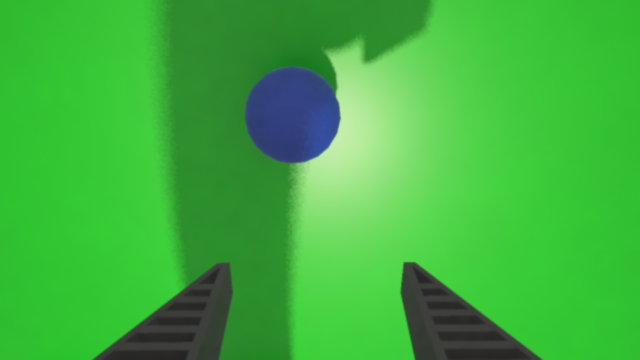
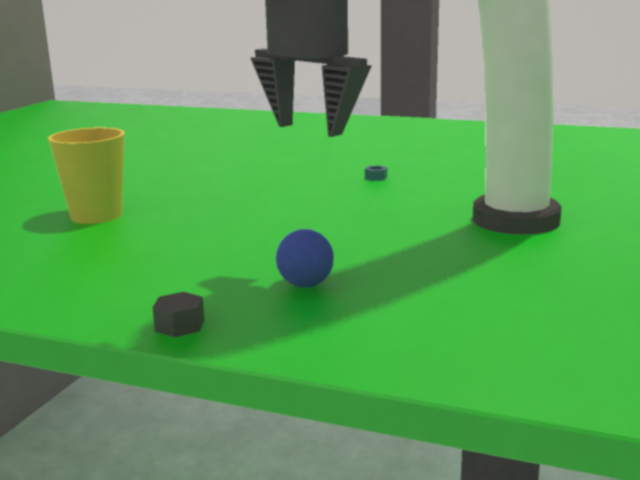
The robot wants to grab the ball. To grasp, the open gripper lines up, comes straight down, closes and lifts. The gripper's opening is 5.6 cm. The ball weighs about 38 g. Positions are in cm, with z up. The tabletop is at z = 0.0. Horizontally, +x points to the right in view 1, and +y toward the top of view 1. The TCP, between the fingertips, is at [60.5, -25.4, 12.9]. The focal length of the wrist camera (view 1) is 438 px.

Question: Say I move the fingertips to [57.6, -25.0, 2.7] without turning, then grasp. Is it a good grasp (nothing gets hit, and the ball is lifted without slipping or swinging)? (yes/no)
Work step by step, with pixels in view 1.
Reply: Open fingertips: [210, 147] and [316, 147]
Their height above the table: 2.7 cm
Way in: a finger hits the ball at [316, 148].
Answer: no
